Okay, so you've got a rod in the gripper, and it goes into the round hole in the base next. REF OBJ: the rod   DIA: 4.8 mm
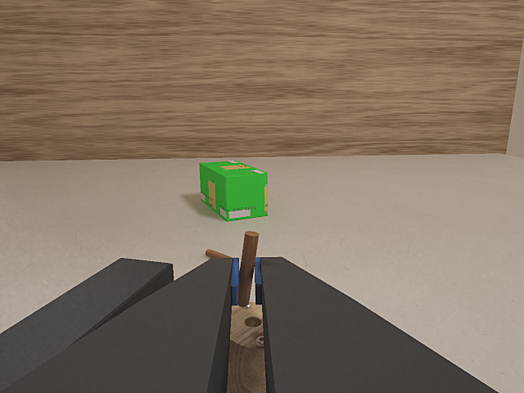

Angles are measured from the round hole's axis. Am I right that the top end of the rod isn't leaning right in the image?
No
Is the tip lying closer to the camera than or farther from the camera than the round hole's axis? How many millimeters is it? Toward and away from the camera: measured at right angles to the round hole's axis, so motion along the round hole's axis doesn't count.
closer, 0.8 mm
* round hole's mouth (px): (253, 321)
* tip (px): (241, 306)
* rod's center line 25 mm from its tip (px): (251, 238)
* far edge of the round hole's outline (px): (253, 316)
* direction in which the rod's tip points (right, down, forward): [-0.14, 0.96, 0.24]
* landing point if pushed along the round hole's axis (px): (242, 323)
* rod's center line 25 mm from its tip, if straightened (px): (240, 238)
